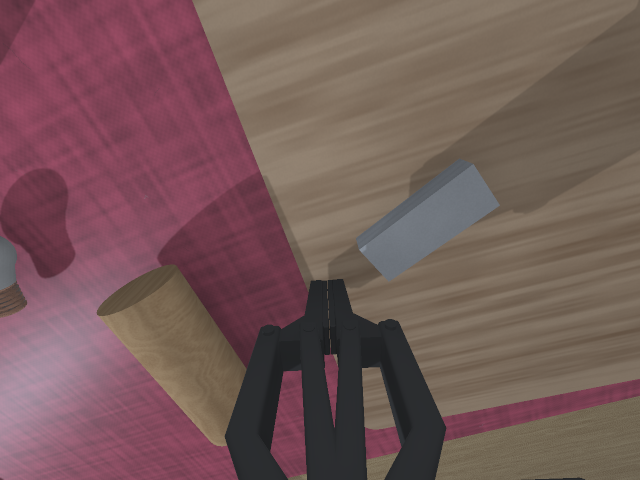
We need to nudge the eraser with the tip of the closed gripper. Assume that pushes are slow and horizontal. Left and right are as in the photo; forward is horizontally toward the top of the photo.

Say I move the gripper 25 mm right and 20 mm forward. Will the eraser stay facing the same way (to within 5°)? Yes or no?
Yes

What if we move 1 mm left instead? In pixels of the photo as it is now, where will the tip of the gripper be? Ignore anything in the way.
(325, 292)

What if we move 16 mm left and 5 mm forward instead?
(294, 284)

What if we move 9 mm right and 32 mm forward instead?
(348, 234)
